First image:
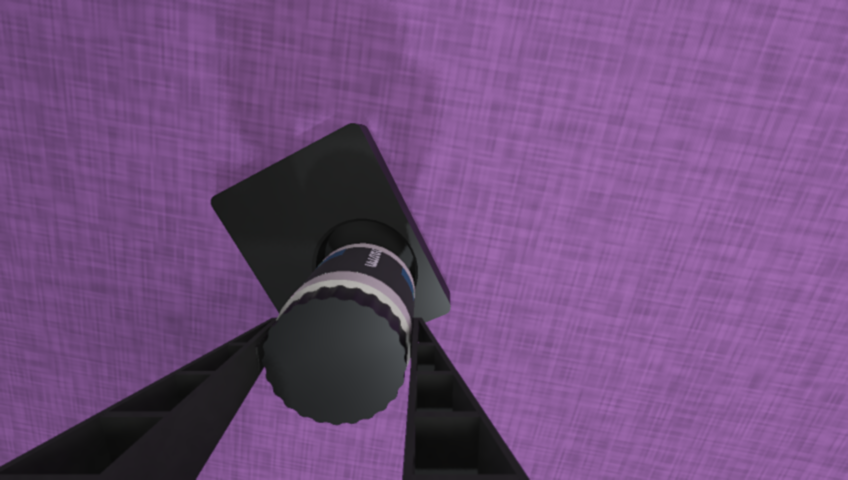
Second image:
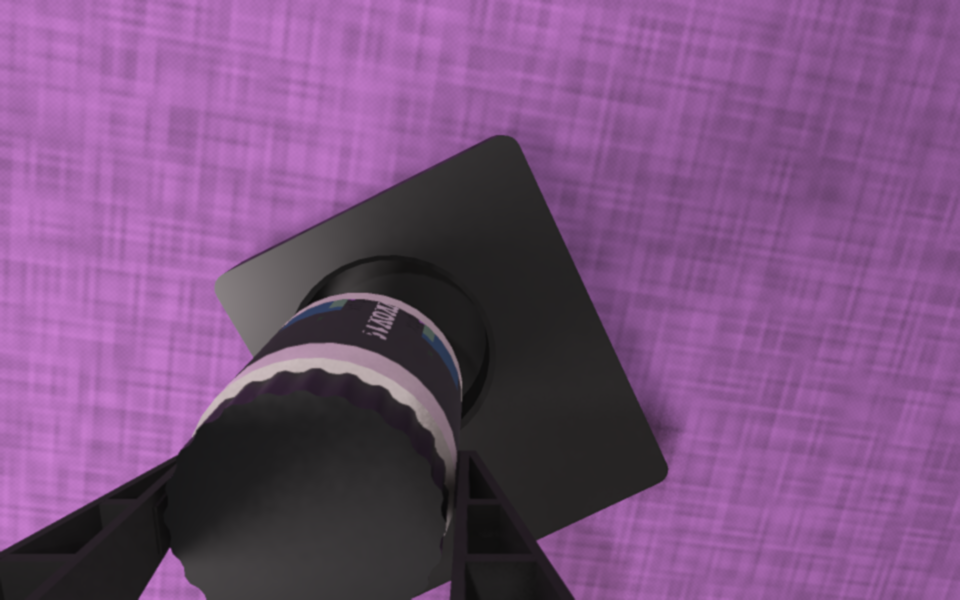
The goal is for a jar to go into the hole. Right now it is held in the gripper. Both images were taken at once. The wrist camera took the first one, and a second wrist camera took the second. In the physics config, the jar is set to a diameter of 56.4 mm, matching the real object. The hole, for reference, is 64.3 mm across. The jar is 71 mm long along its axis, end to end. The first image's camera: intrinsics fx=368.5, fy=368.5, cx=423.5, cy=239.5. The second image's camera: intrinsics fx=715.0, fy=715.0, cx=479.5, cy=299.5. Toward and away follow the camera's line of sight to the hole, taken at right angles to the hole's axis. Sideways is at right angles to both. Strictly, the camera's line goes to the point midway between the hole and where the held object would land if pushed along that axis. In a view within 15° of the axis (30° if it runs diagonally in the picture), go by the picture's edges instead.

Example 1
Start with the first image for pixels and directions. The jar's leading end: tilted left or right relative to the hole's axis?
left
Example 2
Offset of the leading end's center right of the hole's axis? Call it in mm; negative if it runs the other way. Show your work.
Leading end at [364, 291], hole at [364, 271]
Gap along the axis ≈ 29.5 mm
Pushed straight in, it lands at [374, 272]
Its miss has a component of 9.2 px right
Scale that way ≈ 1.58 px/mm
Offset = 9.2 / 1.58 = 5.8 mm
Answer: 5.8
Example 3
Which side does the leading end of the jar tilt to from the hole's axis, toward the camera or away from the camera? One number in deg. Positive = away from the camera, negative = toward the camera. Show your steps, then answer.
Leading end at [364, 291]
50 mm back along its center line: [346, 336]
If it were straight, that would be at [339, 338]
The difference has a component of 4.7 px toward the camera
At about 2.06 px/mm, that's 4.7 / 2.06 = 2.3 mm
Its tail end leans asin(2.3 / 50) = 3° that way, so its leading end points away from the camera
Answer: 3
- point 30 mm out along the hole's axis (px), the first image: [353, 289]
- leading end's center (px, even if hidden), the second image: [363, 386]
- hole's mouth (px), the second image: [391, 358]
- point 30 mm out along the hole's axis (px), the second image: [385, 390]
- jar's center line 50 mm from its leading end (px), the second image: [327, 470]
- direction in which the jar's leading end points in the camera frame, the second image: [0.00, -0.25, 0.97]
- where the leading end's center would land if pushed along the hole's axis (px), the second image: [373, 355]
